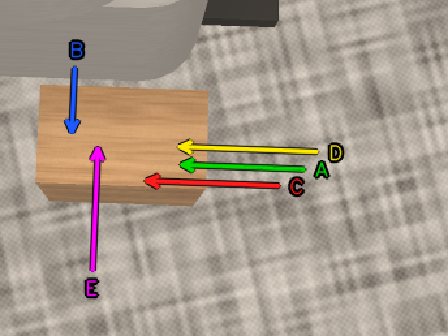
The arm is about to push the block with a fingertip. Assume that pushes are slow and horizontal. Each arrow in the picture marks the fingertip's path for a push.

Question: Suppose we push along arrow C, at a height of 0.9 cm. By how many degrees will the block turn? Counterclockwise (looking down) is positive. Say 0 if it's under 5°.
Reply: -17
